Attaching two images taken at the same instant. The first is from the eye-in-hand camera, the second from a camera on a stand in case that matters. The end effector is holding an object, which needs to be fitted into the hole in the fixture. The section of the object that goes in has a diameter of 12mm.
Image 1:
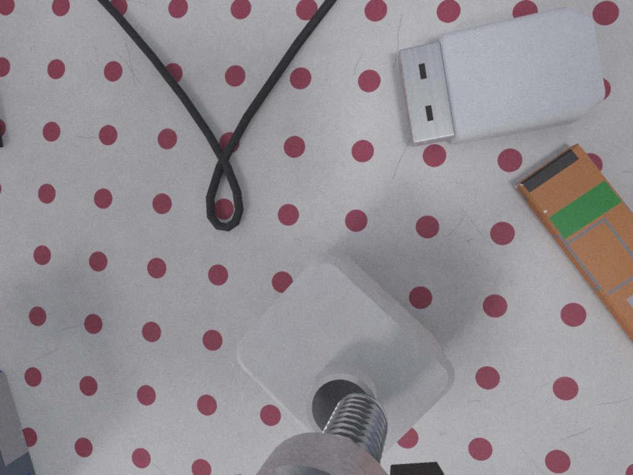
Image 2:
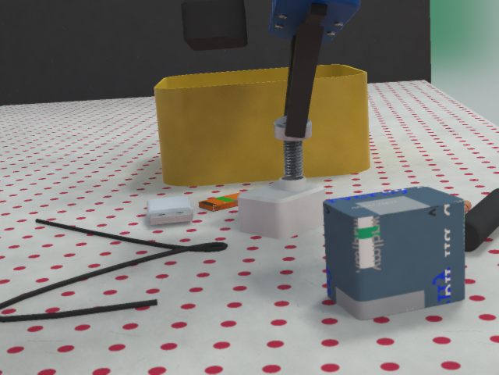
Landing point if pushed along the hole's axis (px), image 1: (361, 415)
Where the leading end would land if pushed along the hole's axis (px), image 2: (293, 176)
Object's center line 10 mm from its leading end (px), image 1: (351, 444)
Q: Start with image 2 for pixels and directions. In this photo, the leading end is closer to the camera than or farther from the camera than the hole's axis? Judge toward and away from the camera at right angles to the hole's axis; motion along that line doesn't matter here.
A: Farther
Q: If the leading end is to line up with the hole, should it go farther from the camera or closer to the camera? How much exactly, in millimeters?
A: 5 mm closer
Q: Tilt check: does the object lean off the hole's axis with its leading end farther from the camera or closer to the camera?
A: Farther
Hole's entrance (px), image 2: (292, 177)
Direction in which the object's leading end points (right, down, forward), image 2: [0.04, 0.92, 0.39]
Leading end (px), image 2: (293, 174)
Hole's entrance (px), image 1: (341, 409)
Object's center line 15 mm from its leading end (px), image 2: (293, 151)
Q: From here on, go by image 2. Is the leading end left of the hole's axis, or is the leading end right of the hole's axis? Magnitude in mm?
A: 1 mm right
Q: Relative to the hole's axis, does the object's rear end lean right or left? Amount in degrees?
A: 2.1° right
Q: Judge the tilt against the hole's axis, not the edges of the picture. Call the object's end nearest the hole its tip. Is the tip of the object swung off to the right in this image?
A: No.
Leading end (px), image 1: (361, 417)
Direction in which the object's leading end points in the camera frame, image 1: [0.31, -0.04, 0.95]
